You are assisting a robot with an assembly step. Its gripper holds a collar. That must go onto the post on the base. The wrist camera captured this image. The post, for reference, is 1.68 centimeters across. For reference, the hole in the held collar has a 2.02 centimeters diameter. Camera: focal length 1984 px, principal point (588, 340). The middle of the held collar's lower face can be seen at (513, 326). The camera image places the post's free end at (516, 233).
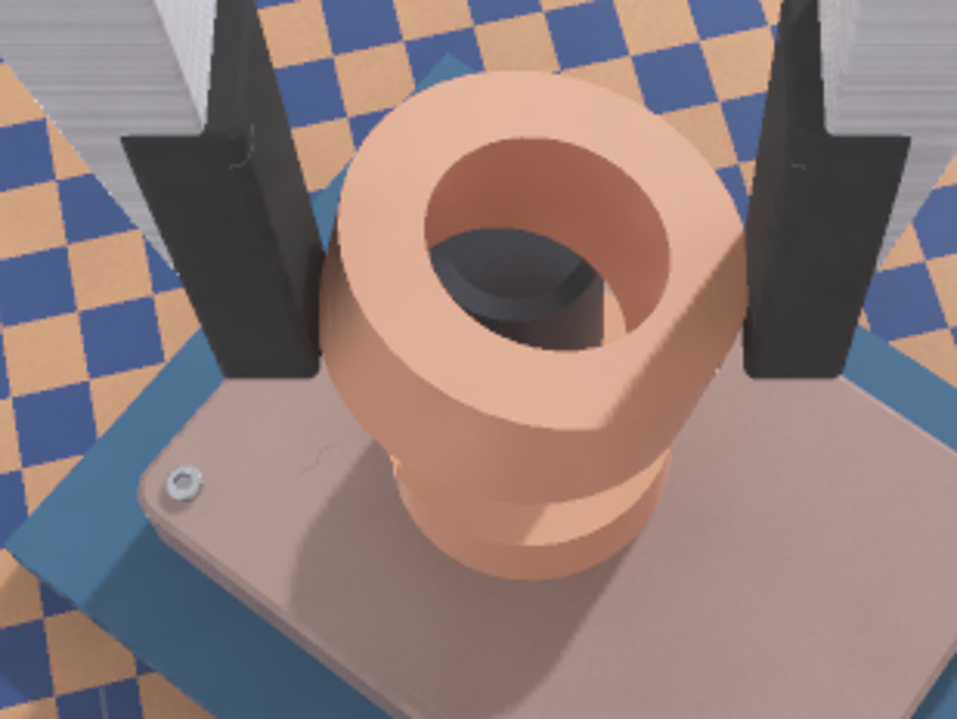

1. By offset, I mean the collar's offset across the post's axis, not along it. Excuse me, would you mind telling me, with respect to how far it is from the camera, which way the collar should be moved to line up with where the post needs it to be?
Farther from the camera
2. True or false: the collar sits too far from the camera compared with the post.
False
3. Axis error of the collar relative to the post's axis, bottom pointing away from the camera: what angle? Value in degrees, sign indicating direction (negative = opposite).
-6
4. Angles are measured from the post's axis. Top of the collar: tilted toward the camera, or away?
Away
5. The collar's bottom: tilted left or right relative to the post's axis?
Left
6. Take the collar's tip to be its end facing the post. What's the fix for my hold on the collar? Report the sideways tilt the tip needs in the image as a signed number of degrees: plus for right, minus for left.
15°
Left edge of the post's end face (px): (444, 238)
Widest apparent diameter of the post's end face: 144 px
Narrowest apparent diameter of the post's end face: 128 px
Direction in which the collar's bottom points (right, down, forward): [-0.24, 0.49, 0.84]
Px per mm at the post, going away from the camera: 9.5
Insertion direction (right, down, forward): [0.00, 0.40, 0.92]
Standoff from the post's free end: 12 mm
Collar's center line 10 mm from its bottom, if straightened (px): (508, 276)
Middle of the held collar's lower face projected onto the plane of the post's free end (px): (517, 381)
